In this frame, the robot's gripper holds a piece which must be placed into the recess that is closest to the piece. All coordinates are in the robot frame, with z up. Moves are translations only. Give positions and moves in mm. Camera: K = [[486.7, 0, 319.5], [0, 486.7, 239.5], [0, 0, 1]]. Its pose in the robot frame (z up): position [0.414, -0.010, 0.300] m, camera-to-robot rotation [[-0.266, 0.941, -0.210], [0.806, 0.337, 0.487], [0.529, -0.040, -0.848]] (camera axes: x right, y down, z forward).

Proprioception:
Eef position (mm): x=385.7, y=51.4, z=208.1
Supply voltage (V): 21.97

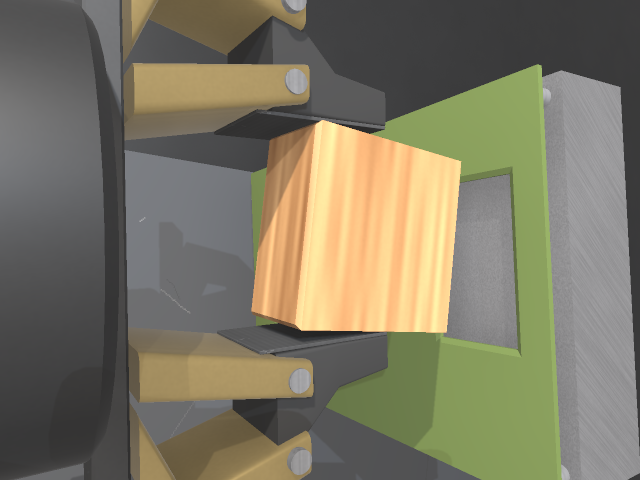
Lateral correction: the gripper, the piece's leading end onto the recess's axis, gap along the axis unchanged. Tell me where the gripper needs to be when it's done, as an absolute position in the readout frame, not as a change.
x=390.4, y=53.2, z=204.5
